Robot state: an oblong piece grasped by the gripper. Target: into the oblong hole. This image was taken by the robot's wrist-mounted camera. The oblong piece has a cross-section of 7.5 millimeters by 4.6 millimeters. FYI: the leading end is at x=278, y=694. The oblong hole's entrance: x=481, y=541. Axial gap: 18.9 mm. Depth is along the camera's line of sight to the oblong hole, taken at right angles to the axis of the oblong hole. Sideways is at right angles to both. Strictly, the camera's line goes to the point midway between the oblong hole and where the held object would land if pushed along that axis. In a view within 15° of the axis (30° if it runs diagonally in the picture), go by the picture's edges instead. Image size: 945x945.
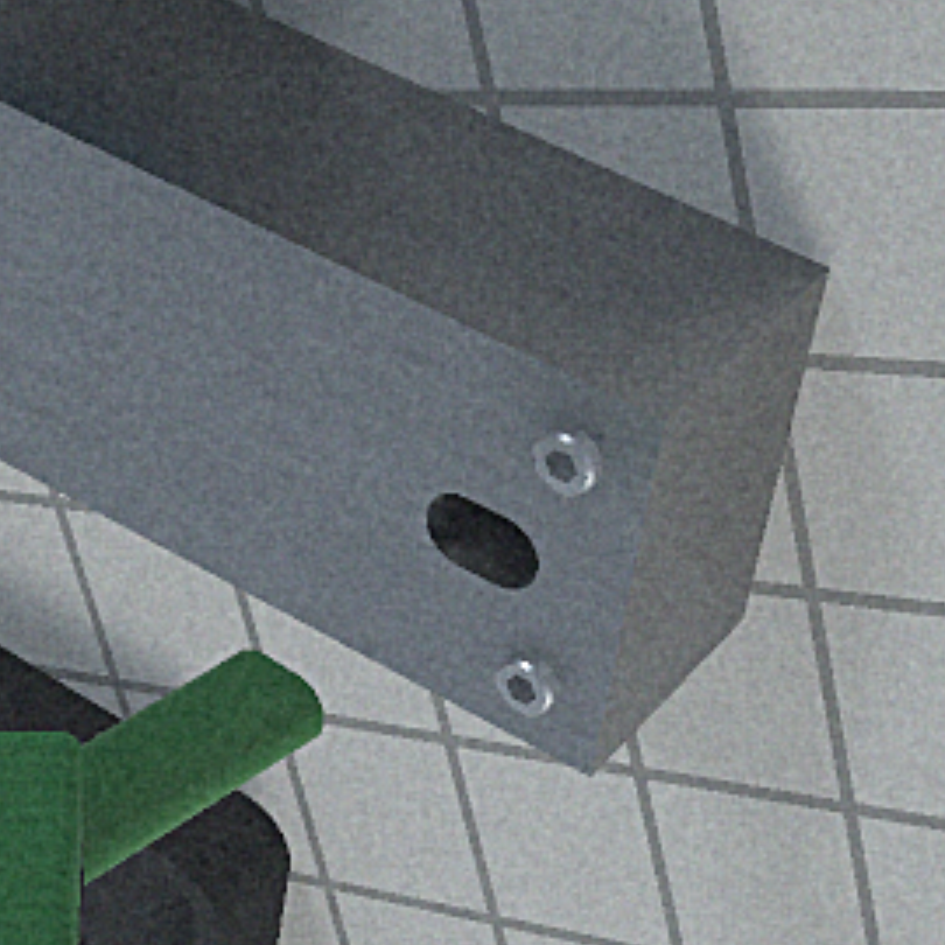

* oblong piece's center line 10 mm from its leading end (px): x=161, y=765
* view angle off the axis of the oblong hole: 47 deg
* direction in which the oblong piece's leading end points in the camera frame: [0.67, -0.45, 0.59]
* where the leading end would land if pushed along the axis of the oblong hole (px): x=451, y=539
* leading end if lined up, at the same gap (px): x=309, y=698
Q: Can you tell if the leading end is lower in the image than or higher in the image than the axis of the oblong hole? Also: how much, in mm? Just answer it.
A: 1 mm higher
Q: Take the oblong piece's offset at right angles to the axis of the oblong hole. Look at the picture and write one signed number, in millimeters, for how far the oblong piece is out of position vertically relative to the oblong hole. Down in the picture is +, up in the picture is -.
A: -1 mm
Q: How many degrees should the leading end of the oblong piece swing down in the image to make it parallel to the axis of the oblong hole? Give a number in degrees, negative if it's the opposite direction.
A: -8
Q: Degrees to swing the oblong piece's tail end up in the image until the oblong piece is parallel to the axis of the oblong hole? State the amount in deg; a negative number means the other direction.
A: -8
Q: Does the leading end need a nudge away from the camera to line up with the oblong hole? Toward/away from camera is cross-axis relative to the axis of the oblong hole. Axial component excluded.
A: no
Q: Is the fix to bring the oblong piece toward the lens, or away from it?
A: Toward the lens, 2 mm.
